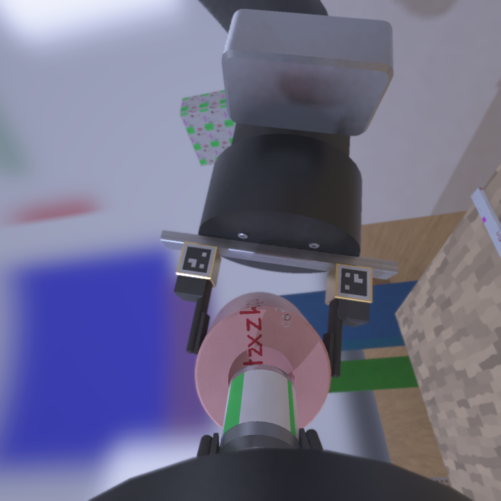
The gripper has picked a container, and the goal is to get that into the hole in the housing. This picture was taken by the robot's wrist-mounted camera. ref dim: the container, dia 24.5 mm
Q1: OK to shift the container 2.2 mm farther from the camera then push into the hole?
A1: Not yet. Tilt the container's tail end 6 deg right and 23 deg closer to the camera, pivoting on its leading end. Then make that move, and push it straight in.
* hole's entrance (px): (261, 379)
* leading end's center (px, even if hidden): (262, 384)
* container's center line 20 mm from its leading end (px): (260, 436)
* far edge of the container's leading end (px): (265, 403)
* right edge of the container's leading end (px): (289, 384)
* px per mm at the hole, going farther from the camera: 2.4
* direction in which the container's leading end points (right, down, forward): [0.07, -0.39, 0.92]
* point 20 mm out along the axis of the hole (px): (263, 405)
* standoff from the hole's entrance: 9.3 mm
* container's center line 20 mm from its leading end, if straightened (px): (265, 415)
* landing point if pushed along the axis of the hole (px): (261, 374)
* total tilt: 23 deg
